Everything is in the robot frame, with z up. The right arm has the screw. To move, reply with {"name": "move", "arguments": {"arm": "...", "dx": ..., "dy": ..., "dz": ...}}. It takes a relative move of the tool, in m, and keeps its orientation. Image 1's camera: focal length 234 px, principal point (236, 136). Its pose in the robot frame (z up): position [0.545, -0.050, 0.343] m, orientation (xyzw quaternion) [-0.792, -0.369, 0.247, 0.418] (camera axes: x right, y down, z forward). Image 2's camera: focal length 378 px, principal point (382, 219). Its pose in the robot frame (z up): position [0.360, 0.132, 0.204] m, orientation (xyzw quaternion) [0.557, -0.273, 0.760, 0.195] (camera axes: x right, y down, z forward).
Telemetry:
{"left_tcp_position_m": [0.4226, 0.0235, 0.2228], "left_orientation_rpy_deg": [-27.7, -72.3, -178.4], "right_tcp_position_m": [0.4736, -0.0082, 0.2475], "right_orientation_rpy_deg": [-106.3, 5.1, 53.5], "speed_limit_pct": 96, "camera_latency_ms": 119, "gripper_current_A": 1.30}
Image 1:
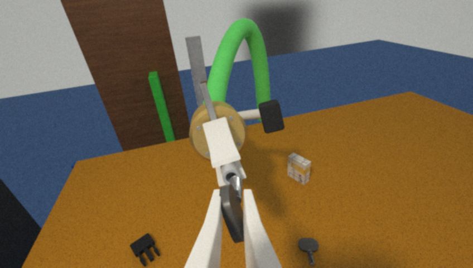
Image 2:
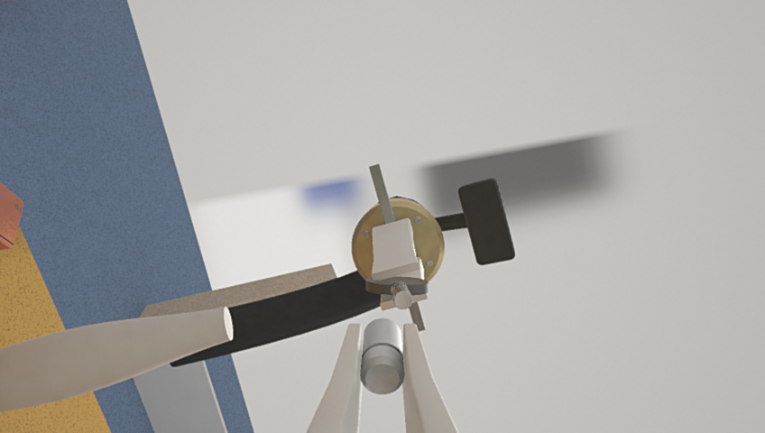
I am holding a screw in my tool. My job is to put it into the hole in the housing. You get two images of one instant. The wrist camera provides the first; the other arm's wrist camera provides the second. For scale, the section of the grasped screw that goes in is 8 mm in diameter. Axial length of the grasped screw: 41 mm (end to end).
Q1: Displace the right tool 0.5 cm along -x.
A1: {"name": "move", "arguments": {"arm": "right", "dx": -0.0050, "dy": 0.0000, "dz": 0.0000}}
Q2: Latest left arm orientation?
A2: [-27.7, -72.3, -178.4]
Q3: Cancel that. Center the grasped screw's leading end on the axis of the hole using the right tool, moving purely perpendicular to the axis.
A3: {"name": "move", "arguments": {"arm": "right", "dx": 0.0016, "dy": -0.0020, "dz": -0.0084}}
